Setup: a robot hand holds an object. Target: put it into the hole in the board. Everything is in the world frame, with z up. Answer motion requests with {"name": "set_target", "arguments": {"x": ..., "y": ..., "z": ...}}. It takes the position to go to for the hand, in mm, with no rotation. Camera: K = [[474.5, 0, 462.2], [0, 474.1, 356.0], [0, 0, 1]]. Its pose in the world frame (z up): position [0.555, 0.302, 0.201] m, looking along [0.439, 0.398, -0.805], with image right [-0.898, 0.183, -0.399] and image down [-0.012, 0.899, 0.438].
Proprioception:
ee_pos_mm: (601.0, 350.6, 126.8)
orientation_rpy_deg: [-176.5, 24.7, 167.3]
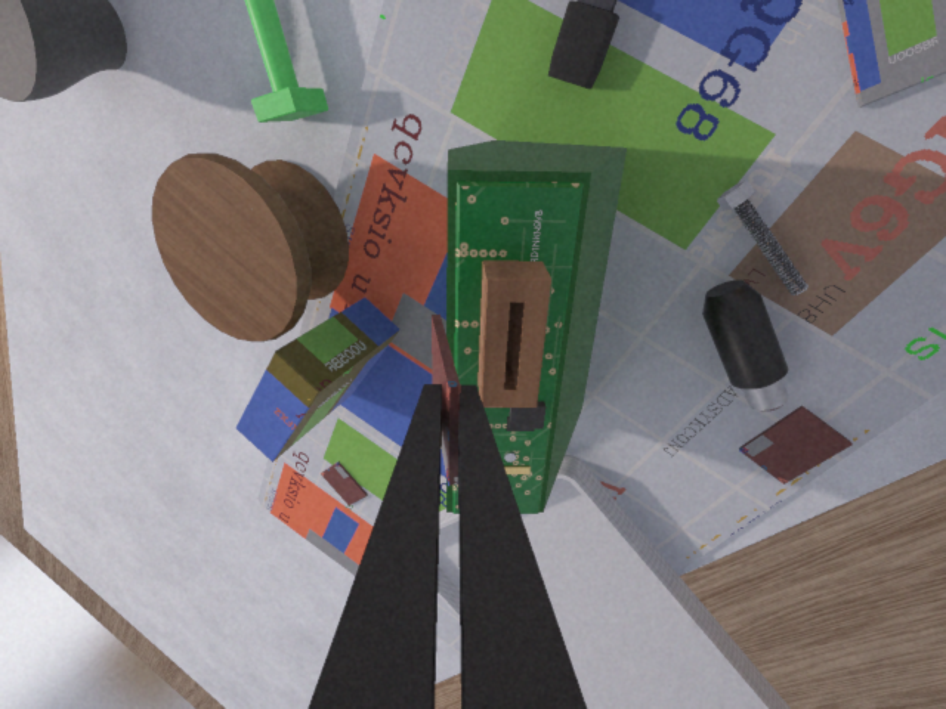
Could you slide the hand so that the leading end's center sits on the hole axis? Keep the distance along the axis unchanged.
{"name": "set_target", "arguments": {"x": 583.3, "y": 353.8, "z": 118.5}}
